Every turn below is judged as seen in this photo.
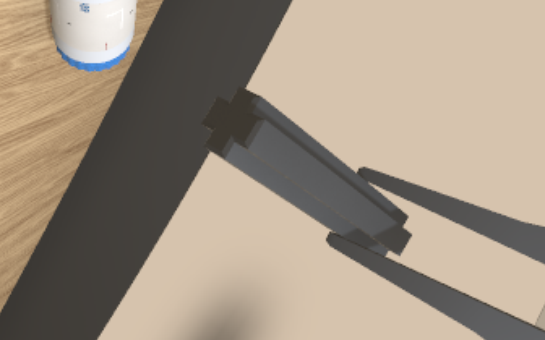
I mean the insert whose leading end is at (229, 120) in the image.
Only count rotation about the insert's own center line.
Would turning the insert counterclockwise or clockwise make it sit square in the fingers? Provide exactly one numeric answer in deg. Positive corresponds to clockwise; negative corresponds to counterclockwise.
-3
